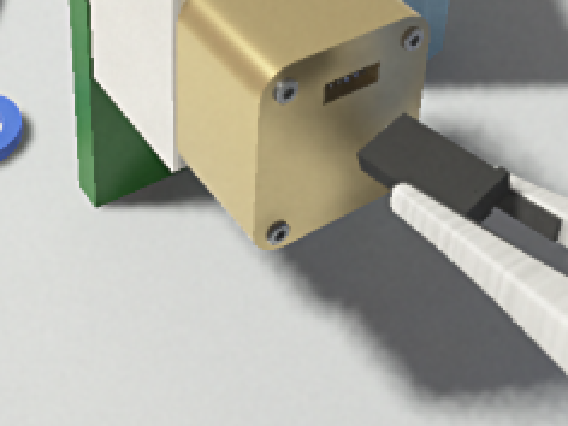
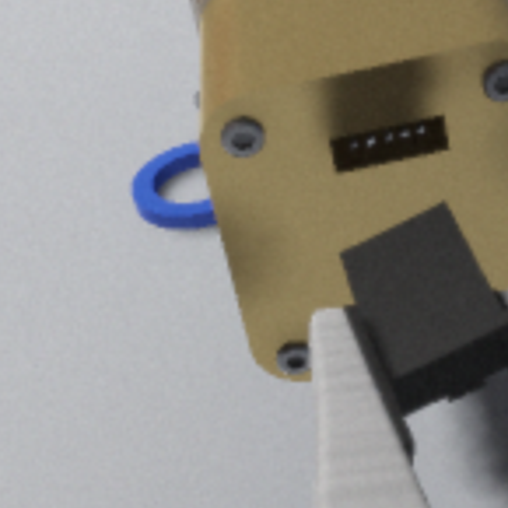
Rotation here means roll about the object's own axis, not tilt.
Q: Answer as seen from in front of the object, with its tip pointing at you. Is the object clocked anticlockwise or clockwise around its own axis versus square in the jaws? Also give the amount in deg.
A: 28° clockwise

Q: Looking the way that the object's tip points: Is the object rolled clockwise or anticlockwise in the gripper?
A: Anticlockwise

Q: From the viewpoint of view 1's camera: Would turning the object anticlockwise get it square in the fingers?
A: No

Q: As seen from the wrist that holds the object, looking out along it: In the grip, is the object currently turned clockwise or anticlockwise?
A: Anticlockwise

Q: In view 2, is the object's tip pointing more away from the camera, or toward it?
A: Away
